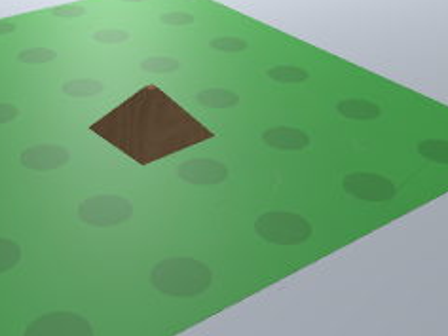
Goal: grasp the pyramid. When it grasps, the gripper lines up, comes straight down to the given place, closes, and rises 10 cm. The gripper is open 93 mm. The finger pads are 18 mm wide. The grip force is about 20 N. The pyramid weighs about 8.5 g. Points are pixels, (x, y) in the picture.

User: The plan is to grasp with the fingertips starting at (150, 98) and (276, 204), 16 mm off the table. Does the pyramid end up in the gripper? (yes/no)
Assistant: no
